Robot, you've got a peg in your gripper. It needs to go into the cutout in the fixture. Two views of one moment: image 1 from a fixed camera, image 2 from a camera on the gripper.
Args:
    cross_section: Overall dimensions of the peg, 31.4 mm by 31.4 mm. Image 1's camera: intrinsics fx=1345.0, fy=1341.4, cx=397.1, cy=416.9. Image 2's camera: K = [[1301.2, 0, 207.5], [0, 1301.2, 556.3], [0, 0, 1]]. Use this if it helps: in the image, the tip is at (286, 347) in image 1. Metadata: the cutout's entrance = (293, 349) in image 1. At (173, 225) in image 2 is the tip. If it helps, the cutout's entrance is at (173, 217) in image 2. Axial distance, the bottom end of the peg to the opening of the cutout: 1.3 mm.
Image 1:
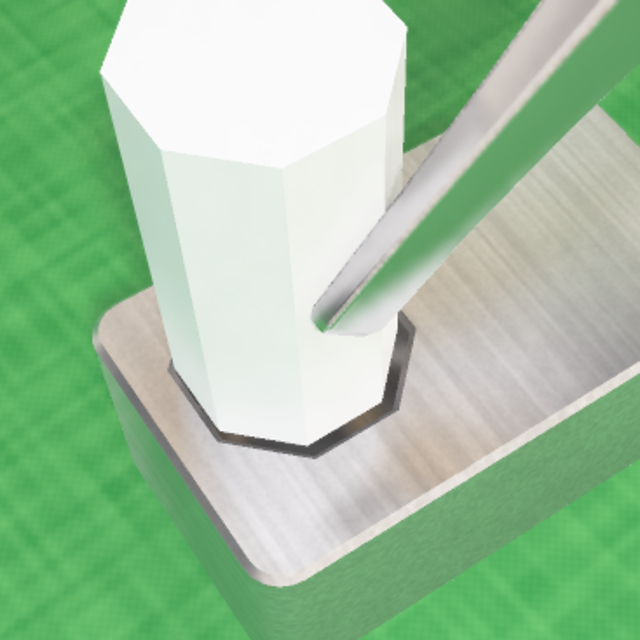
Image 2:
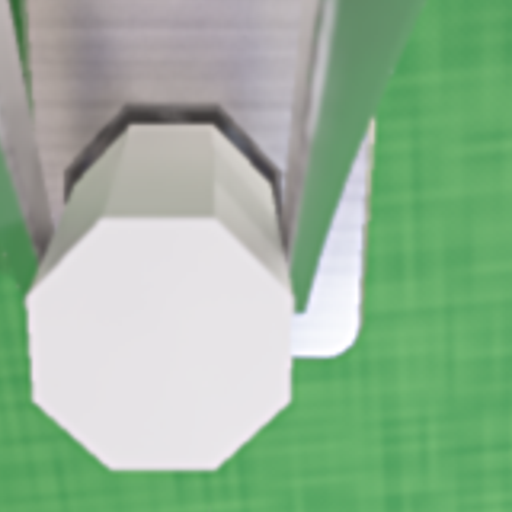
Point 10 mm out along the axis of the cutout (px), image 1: (289, 313)
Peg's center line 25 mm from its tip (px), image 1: (276, 250)
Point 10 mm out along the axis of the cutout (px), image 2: (171, 232)
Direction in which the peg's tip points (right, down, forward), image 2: [0.00, -0.47, 0.88]
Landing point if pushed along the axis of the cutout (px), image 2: (173, 223)
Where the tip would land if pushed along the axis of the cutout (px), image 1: (287, 352)
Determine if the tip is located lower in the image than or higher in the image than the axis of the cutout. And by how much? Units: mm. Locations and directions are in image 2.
1.0 mm lower
